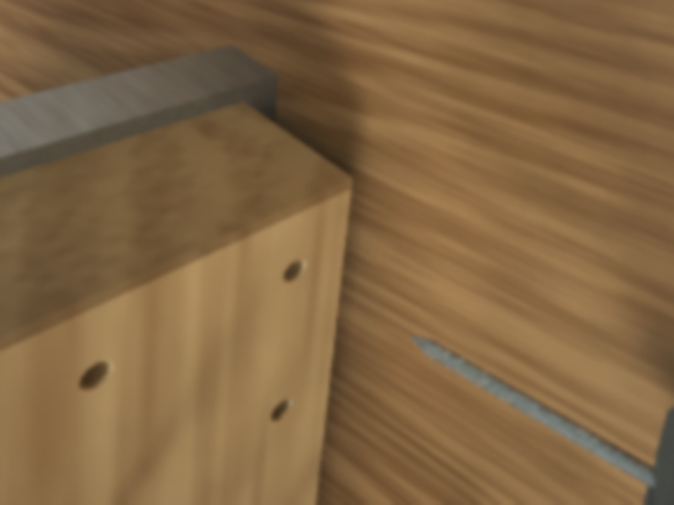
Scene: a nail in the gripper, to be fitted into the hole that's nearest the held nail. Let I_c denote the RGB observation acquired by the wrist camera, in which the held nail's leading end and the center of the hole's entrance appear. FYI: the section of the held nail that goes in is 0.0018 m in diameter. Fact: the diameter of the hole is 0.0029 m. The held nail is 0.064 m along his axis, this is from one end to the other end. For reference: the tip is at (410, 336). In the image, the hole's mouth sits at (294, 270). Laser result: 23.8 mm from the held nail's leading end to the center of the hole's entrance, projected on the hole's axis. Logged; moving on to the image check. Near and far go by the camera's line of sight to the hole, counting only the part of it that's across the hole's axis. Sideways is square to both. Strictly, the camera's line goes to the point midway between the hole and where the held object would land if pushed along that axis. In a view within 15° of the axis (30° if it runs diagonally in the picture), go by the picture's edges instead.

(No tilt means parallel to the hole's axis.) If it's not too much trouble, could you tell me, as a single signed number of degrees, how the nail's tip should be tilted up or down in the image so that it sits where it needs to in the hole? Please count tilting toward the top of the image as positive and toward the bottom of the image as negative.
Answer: +7°

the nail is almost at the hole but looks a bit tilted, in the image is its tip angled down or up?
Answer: its tip is angled down.

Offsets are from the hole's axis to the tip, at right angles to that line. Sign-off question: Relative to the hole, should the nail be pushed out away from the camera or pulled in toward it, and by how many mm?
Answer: Out away from the camera, 5.2 mm

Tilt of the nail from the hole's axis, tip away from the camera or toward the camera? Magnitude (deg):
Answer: Toward, 5°

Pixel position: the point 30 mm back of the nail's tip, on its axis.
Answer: (629, 463)

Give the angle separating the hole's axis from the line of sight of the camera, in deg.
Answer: 53°

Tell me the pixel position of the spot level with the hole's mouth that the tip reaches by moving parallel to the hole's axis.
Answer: (290, 240)
